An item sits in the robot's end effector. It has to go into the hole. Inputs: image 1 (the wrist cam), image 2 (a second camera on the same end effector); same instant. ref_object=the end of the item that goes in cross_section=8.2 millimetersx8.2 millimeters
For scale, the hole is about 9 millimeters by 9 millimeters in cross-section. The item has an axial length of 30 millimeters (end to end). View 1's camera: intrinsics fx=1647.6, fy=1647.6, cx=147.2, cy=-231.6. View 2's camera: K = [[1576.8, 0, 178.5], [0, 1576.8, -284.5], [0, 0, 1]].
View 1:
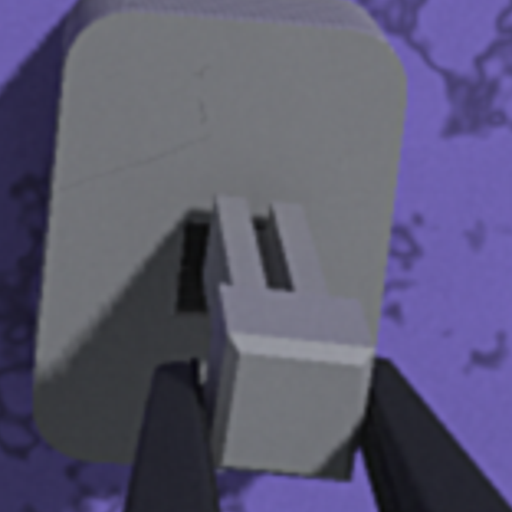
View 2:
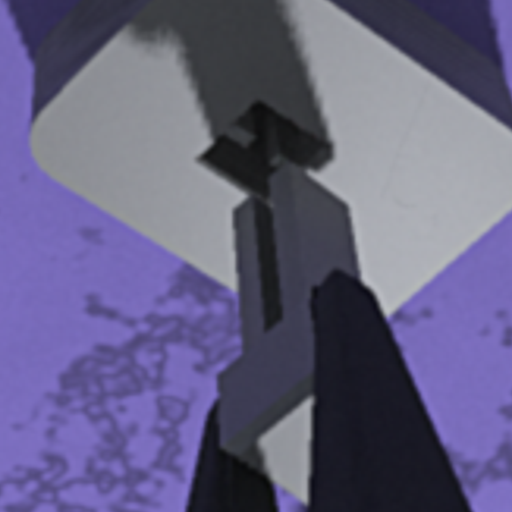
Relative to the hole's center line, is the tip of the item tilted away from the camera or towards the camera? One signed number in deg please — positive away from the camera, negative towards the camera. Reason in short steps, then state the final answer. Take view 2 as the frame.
Tip at [290, 205]
20 mm back along its center line: [308, 359]
If it were straight, that would be at [314, 365]
The difference has a component of 6.3 px towards the camera
At about 8.41 px/mm, that's 6.3 / 8.41 = 0.7 mm
Its tail end leans asin(0.7 / 20) = 2° that way, so its tip points away from the camera
Answer: 2
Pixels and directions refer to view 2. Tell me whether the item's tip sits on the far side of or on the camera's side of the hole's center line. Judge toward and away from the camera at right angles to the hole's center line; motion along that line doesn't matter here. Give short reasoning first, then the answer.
View 2: tip at [290, 205], hole at [262, 153]
View 1: tip at [251, 238], hole at [227, 271]
Let g be the gap along the axis, d the offset away from view 2's camera, and s the offset to the right in view 2
s ≈ 1.9 mm
In view 2 it looks 5.2 mm out along the axis: 0.65 g + 0.76 d - 0.01 s = 5.2
In view 1 it looks -2.4 mm out along the axis: 0.43 g - 0.44 d - 0.79 s = -2.4
Solving: g = 2.6 mm, d = 4.6 mm
Answer: far side
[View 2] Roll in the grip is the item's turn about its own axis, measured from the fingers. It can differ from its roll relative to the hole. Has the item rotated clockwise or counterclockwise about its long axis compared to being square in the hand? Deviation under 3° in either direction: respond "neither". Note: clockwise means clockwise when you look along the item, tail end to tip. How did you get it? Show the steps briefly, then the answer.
Across its tip, its midline runs from [261, 229] to [318, 180]
Square in the fingers, that would run from [266, 232] to [314, 177]
So it's rolled about 8° clockwise
Answer: clockwise
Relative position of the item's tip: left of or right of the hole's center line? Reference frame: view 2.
right
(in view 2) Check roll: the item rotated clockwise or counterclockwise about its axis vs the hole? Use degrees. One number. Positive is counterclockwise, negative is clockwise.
-2
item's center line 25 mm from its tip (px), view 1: [284, 381]
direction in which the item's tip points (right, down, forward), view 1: [-0.04, -0.17, 0.98]
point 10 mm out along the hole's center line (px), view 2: [272, 225]
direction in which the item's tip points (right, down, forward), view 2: [-0.02, -0.39, 0.92]
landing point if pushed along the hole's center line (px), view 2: [287, 185]
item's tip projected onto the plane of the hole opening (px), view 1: [248, 226]
